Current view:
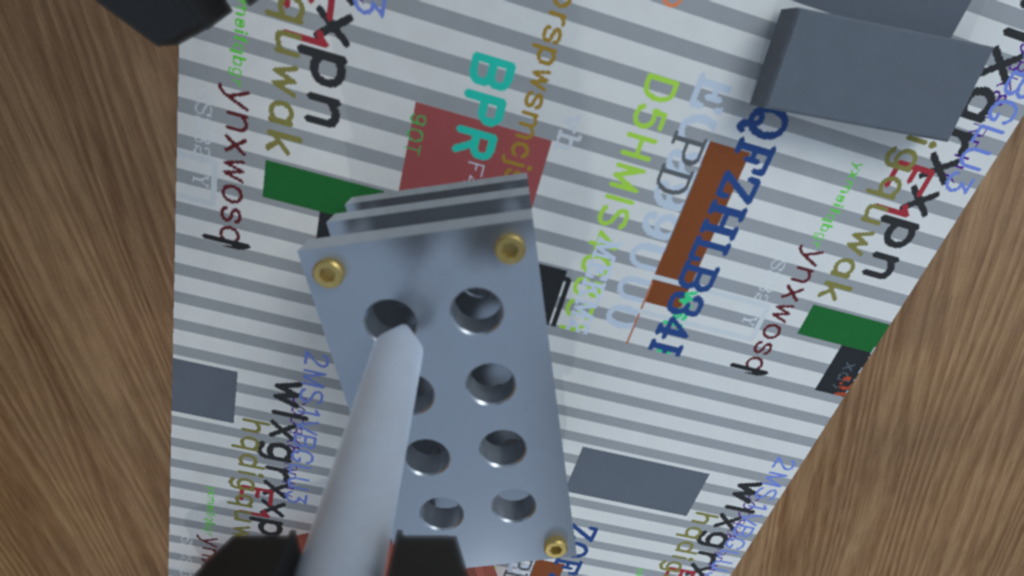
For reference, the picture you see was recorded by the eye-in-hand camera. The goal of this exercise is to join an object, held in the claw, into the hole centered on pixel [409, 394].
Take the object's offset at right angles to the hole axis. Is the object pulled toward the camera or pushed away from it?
pulled
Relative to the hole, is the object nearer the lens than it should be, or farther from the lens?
Nearer
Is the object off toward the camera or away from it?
toward
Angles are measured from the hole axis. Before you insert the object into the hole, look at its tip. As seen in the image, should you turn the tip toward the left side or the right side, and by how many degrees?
The right side, 3 degrees
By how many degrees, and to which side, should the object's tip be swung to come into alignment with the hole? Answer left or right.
3 degrees, right
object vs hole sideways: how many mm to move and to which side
5.9 mm, right
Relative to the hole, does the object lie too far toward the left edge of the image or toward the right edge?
It lies too far toward the left edge.
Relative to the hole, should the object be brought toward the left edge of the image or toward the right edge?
It should be brought toward the right edge.
